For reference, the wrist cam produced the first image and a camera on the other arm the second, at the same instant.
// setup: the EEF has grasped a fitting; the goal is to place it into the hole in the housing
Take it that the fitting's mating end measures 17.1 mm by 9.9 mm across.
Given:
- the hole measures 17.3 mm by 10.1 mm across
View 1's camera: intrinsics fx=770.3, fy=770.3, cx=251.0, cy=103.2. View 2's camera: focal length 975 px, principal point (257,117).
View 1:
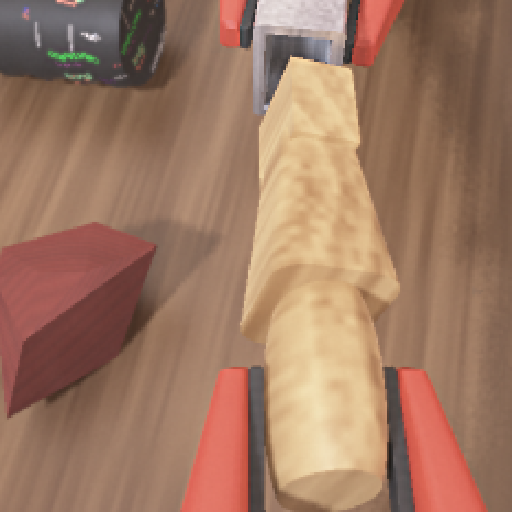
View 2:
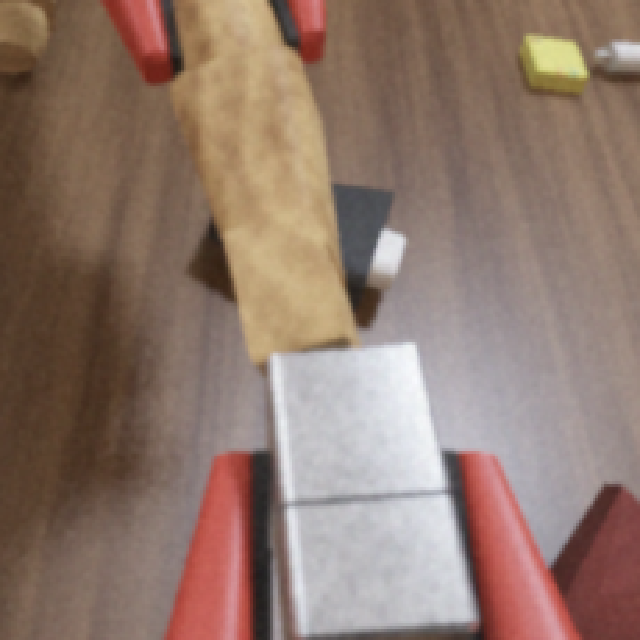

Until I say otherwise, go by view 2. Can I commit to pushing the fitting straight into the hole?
Not yet. Swing the fitting's back end 6° right and 3° to the far side, pivoting on its tip. Twist it 15° counterclockwise, as seen from its back end. Shift the fitting 1.6 mm right and 1.1 mm to the near side. Then slide it straight in.
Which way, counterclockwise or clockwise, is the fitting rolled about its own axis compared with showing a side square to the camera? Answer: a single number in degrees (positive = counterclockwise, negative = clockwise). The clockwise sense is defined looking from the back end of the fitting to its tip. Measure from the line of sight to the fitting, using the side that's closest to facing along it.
-6
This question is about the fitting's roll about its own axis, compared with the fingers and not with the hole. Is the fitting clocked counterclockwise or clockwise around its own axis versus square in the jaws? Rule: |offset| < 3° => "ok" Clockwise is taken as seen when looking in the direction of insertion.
clockwise
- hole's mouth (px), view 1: (296,76)
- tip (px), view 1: (303,97)
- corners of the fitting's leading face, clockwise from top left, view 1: (291,56), (348,68), (314,133), (261,123)
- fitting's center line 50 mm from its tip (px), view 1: (322,407)
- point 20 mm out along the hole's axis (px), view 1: (285,175)
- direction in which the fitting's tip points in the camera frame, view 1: [0.00, -0.73, 0.68]
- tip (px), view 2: (317,381)
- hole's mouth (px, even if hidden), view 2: (337,404)
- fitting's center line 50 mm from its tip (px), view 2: (231,44)
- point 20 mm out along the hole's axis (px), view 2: (312,240)
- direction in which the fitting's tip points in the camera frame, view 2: [0.19, 0.74, -0.64]
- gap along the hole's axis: 3.3 mm
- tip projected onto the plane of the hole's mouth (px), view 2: (321,411)
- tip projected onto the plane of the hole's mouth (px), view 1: (304,82)
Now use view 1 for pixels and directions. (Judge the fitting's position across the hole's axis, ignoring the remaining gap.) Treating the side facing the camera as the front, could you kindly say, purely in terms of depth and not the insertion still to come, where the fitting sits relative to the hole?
Behind it
